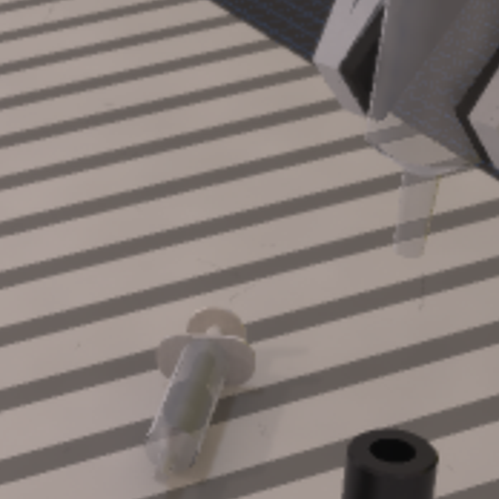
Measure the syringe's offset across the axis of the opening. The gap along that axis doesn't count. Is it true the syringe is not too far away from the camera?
No
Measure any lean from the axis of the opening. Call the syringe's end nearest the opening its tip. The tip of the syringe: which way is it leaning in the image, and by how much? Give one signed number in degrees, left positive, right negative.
3.1°
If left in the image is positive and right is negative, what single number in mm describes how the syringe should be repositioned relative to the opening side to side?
-0.8 mm
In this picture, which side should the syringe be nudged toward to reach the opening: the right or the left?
It should be nudged toward the right.
